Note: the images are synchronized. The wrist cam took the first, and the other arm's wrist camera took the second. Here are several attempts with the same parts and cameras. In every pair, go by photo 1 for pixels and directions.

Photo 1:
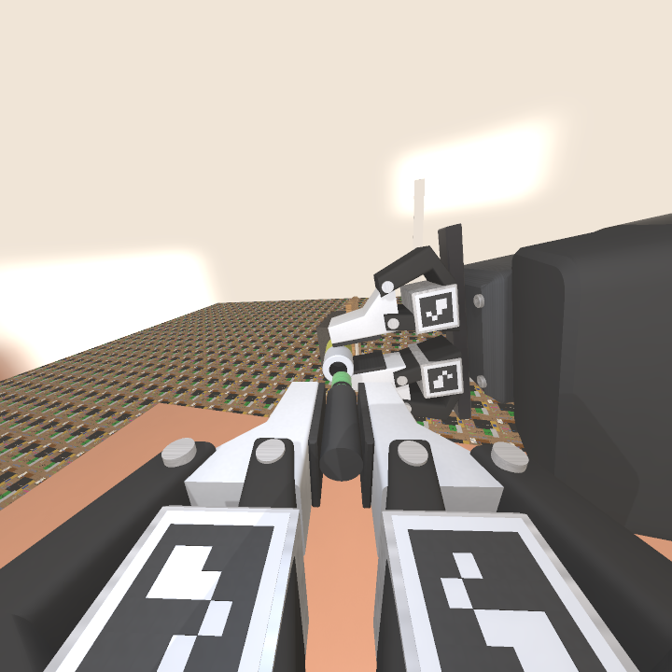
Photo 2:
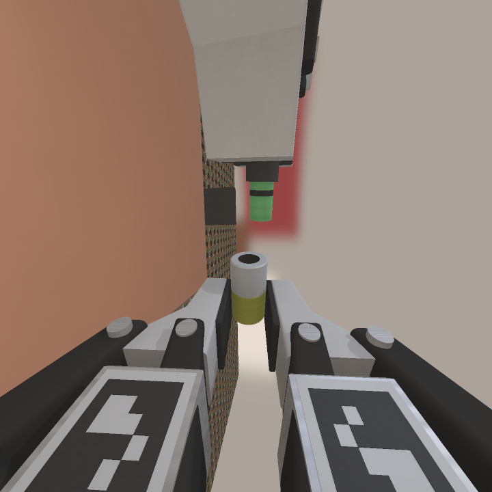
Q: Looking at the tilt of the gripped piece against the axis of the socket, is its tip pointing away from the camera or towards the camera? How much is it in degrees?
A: 0.0 deg

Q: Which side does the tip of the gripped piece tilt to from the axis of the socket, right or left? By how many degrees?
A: 0.0 deg

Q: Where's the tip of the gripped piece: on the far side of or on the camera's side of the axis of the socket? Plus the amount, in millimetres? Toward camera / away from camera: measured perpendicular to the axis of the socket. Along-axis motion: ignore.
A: camera's side, 3.8 mm
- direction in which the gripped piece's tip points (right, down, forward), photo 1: [0.03, -0.32, 0.95]

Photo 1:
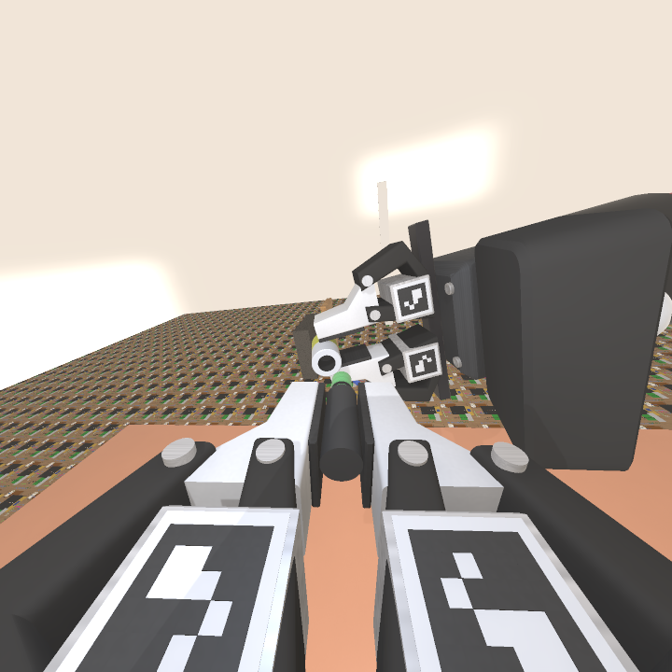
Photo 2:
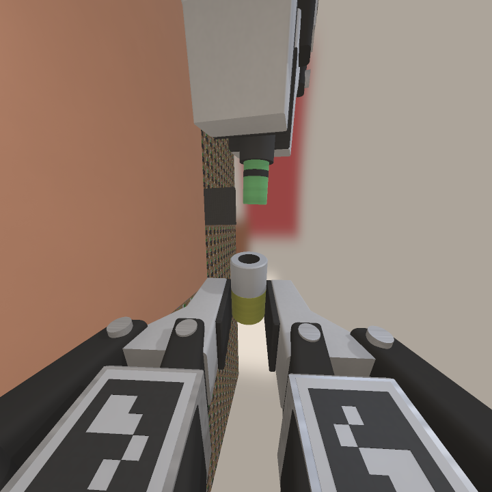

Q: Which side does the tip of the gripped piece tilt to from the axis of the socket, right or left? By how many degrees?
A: right, 7.0 deg

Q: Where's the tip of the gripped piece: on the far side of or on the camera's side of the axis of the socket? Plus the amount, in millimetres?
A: camera's side, 2.0 mm
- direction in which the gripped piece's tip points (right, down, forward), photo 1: [0.03, -0.32, 0.95]
